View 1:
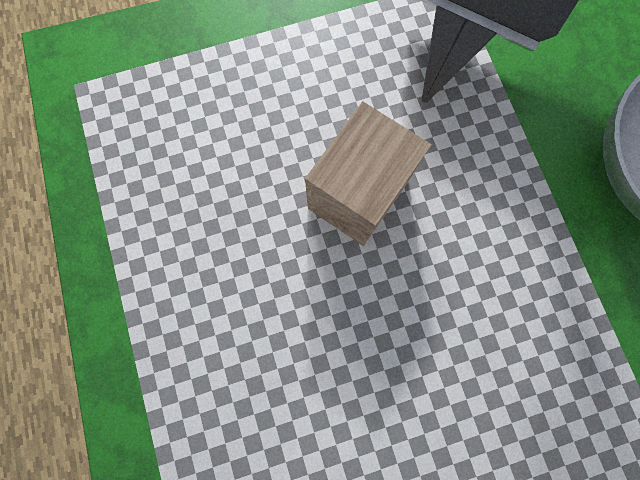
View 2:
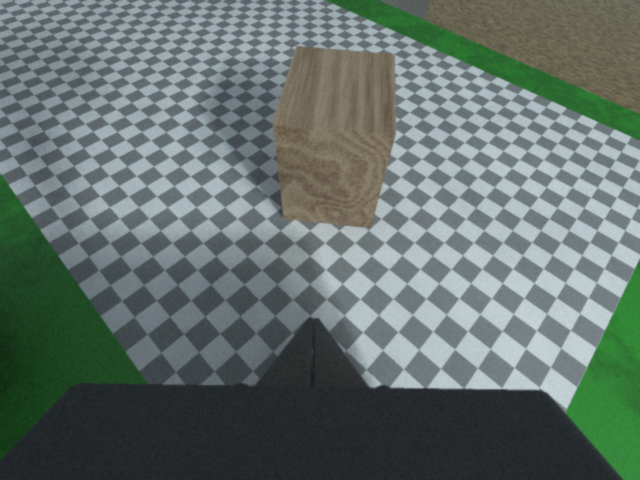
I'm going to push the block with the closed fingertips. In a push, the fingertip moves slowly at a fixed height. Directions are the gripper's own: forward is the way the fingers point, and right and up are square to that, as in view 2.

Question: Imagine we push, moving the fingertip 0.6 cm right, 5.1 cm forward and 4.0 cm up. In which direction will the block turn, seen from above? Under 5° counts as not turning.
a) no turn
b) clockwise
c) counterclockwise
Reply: a

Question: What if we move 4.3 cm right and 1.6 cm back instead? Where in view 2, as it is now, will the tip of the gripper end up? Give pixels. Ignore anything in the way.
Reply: (421, 346)

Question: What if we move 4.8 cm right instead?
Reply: (422, 324)
